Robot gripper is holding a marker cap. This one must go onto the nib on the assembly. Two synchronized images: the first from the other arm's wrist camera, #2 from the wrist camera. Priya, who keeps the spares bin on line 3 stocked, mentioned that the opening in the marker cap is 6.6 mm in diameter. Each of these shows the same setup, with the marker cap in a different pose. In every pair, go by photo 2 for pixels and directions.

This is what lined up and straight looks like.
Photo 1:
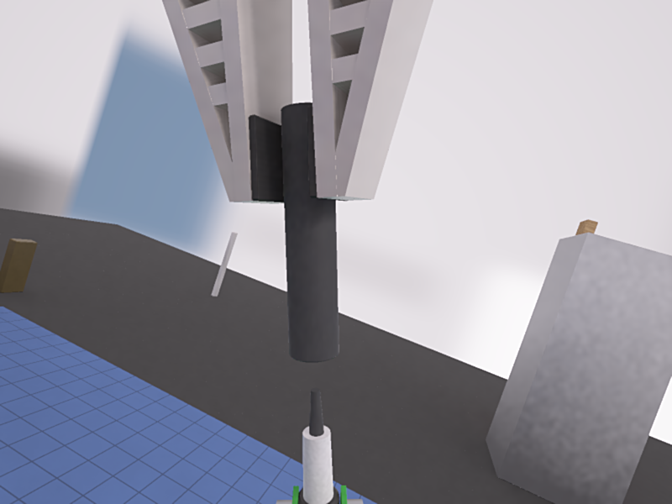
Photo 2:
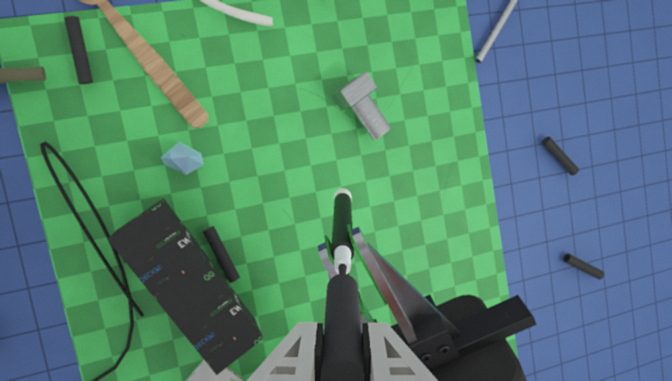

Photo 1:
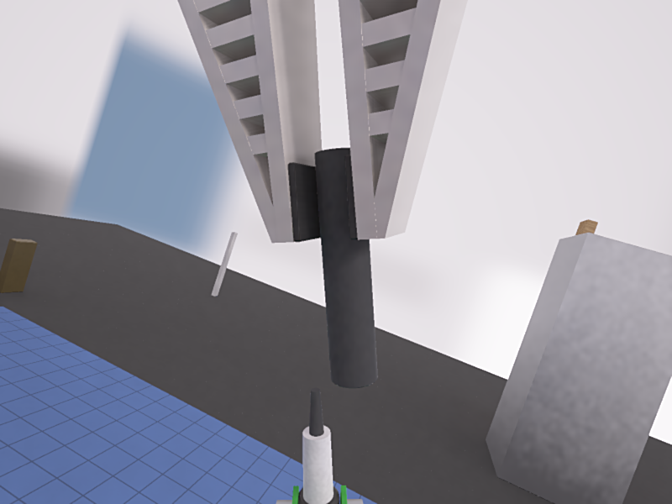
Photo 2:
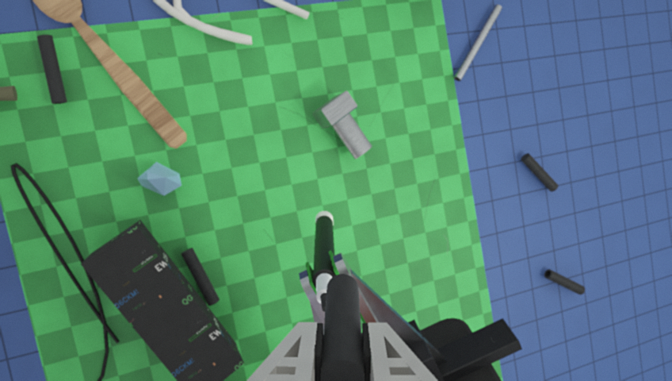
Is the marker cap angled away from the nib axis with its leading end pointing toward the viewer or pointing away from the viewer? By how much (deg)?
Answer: 1° toward
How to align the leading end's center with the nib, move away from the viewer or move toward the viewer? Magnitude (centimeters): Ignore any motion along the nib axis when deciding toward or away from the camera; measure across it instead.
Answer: 0.7 cm away
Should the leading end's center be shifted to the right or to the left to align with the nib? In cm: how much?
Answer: 0.6 cm left
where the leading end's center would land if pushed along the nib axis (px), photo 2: (342,287)
